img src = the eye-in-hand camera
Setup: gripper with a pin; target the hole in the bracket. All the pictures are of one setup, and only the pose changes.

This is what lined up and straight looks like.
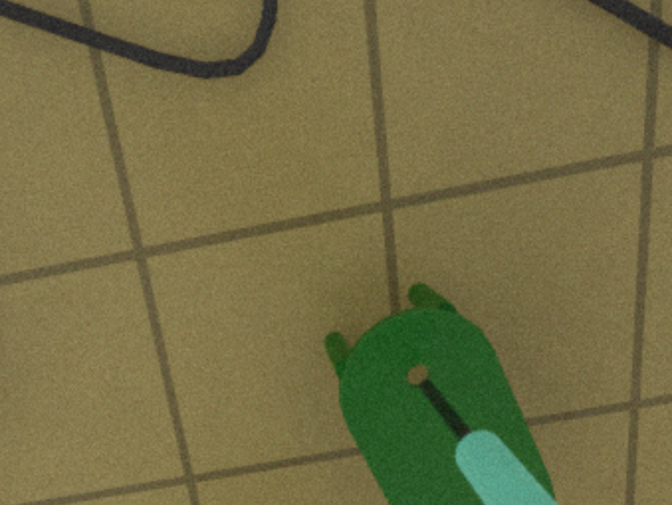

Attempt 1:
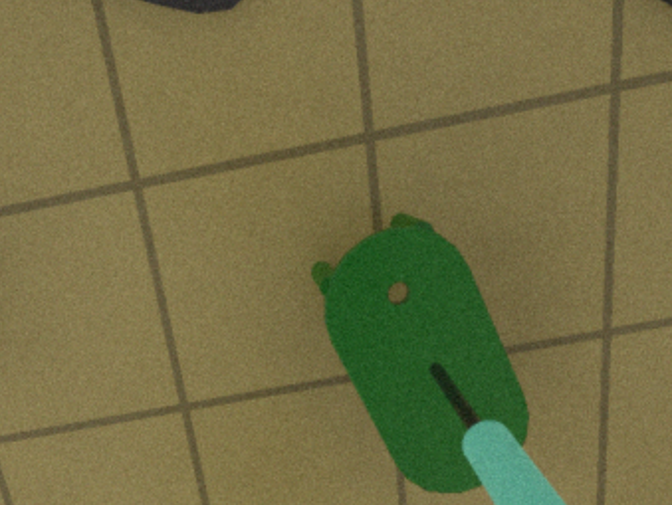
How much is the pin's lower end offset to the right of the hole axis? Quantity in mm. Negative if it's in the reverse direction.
+3.6
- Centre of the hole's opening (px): [399, 294]

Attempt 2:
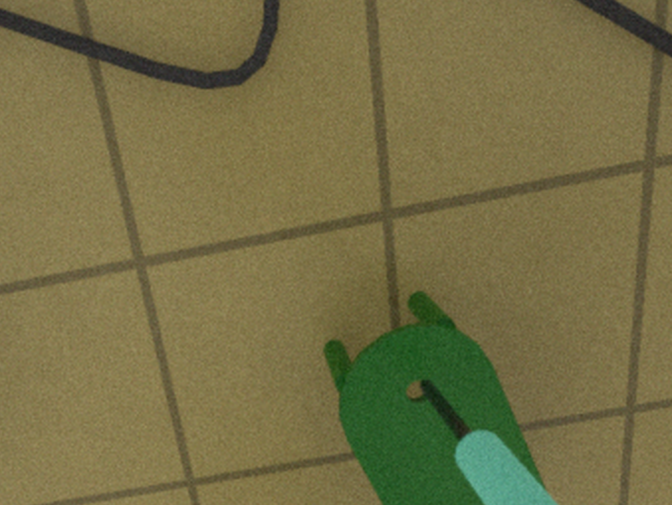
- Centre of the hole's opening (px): [418, 392]

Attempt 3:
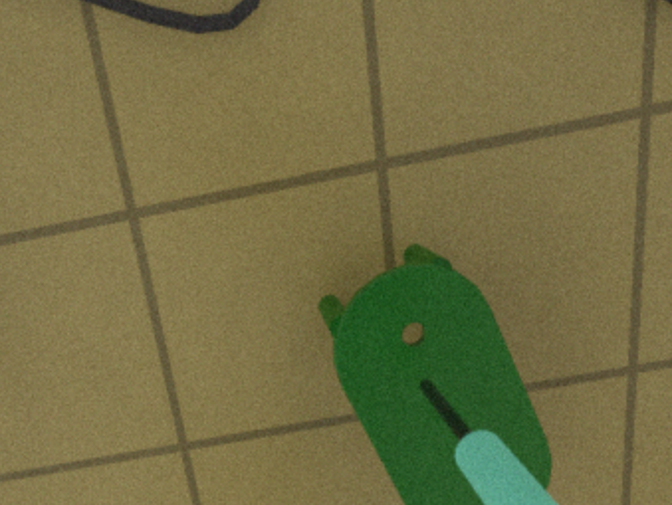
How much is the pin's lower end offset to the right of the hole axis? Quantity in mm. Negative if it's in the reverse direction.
+1.4
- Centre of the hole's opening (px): [414, 335]

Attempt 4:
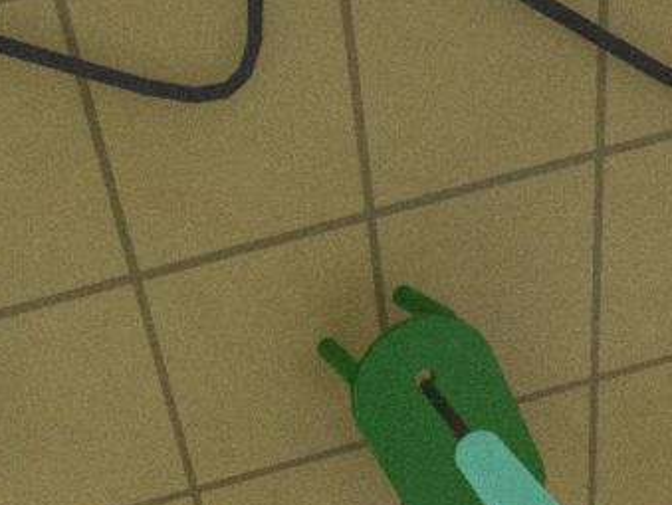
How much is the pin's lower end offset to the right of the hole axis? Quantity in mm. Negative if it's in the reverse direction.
-6.0
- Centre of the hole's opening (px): [425, 379]

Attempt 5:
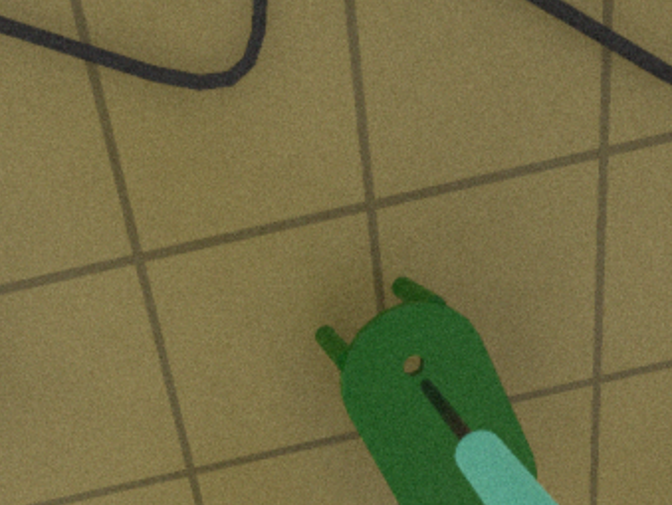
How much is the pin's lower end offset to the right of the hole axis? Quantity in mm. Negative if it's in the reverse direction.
-3.6
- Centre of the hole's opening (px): [414, 366]

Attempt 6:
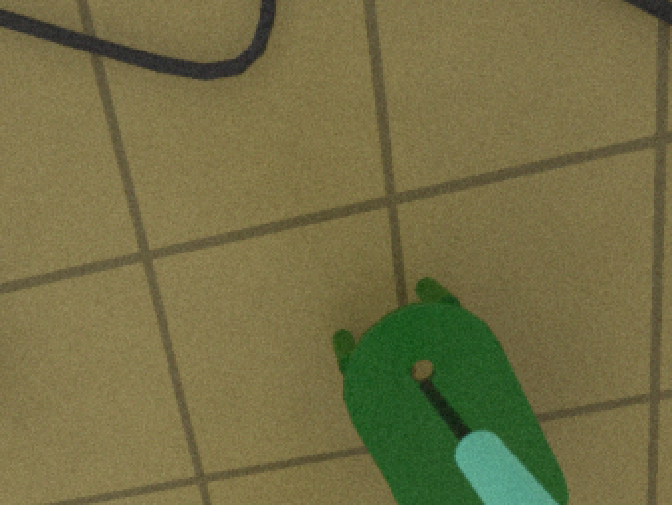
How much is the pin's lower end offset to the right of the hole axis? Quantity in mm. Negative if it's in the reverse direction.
-0.4
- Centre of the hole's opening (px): [423, 372]

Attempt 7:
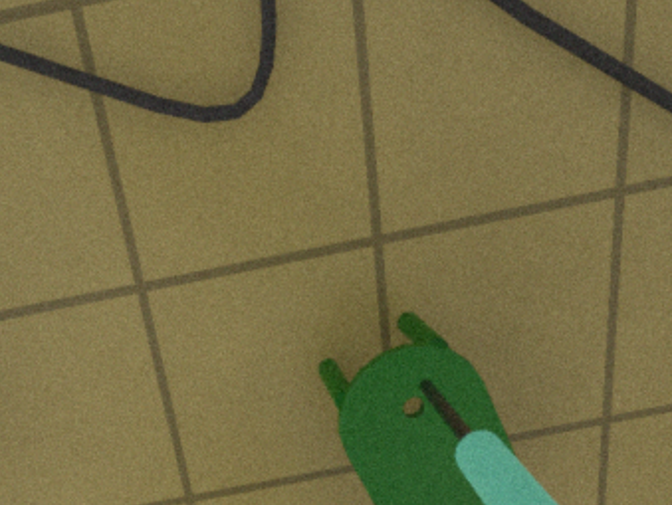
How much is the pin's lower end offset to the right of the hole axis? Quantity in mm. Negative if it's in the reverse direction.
-1.8
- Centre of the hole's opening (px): [414, 408]
